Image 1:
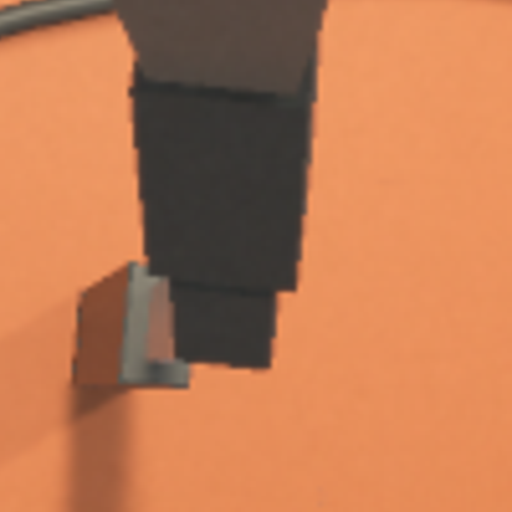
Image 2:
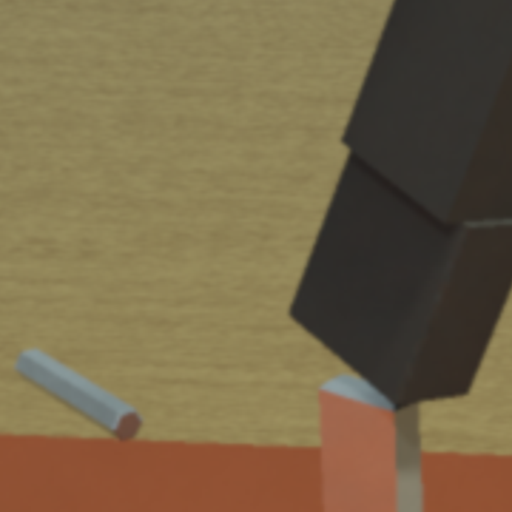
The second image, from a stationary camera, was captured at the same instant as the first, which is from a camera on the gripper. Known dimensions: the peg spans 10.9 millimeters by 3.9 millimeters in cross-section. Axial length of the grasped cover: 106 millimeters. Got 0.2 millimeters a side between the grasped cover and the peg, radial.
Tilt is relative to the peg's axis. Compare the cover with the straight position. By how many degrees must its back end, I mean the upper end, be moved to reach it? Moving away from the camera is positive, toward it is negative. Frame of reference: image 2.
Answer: +6°
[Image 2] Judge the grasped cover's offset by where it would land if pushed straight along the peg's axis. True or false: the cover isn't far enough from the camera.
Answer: True
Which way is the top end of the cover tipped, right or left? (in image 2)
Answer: It's tipped right.
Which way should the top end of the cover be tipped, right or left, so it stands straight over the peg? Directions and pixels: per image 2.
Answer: It should be tipped left.
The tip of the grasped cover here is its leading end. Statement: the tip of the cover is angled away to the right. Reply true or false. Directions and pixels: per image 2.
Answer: false
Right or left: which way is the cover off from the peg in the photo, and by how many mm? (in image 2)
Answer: Right, 1.1 mm
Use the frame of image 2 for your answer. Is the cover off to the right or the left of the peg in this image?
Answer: The right
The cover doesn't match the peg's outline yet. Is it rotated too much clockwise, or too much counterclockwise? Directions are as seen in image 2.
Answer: It's rotated too much clockwise.
